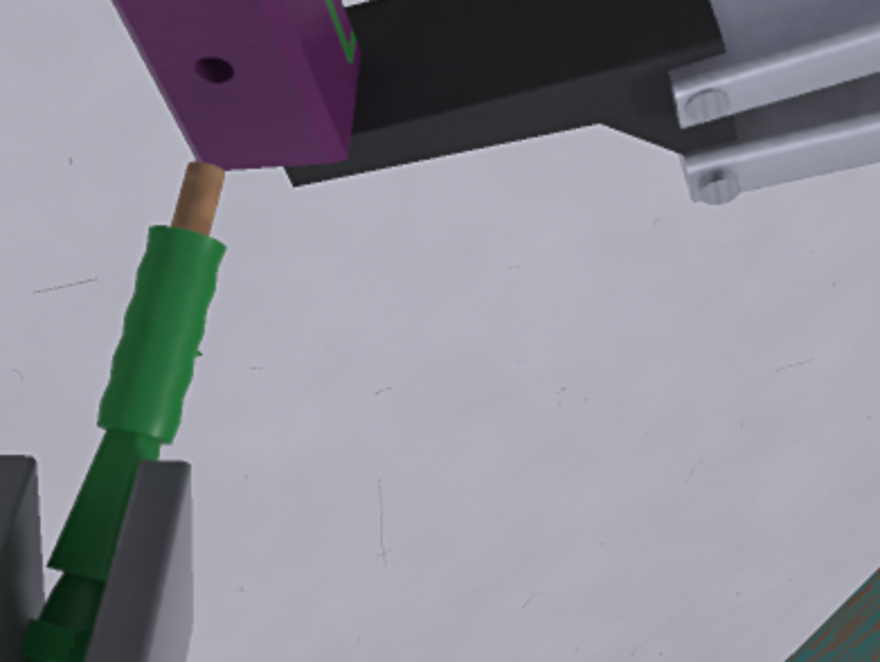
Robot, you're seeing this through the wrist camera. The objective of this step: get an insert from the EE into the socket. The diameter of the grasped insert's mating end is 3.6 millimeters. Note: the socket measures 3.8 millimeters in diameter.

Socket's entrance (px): (214, 70)
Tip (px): (207, 168)
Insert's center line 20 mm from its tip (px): (148, 383)
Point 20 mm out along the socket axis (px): (179, 243)
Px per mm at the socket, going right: 10.5
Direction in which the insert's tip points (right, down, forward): [0.22, -0.92, 0.31]
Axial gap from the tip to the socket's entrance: 12.0 mm
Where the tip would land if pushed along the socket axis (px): (226, 68)
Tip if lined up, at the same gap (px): (194, 170)

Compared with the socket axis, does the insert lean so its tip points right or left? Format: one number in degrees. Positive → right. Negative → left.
4

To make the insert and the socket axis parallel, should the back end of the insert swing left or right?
Right

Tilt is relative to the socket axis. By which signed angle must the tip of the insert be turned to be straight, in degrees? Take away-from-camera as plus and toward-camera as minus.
+20°

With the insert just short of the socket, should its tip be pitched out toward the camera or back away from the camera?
Back away from the camera

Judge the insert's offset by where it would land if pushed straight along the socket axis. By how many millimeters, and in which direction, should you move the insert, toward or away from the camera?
0.7 mm away from the camera

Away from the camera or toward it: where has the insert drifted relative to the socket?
Toward it
